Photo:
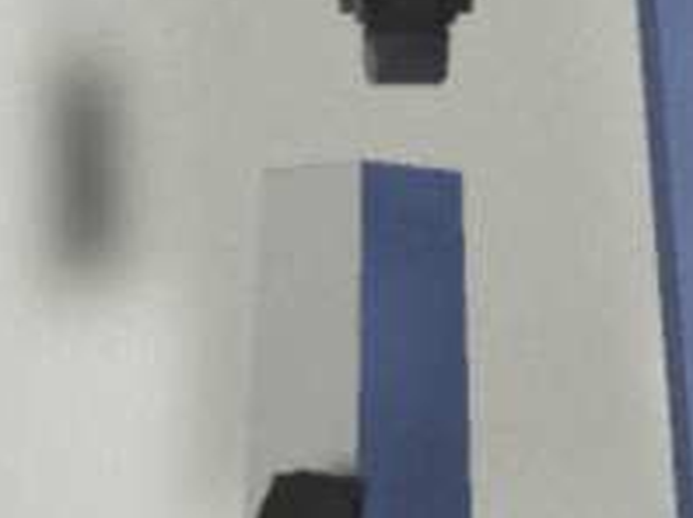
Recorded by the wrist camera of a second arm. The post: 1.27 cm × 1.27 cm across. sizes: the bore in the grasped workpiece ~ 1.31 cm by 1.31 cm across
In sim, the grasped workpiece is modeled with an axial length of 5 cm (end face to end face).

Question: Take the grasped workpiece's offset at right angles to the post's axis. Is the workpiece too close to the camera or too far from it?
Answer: Too far

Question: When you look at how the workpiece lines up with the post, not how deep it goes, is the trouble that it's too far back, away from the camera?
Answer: Yes

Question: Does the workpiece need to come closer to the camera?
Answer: Yes.

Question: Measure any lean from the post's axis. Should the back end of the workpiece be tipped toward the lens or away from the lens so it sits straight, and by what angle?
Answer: Toward the lens, 15°

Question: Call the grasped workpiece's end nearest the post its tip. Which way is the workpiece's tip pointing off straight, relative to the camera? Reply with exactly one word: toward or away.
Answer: toward

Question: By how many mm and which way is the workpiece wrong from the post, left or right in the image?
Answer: 5.7 mm left

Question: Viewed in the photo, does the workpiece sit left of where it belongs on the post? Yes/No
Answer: Yes

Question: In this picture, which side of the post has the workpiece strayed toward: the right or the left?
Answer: It has strayed toward the left.
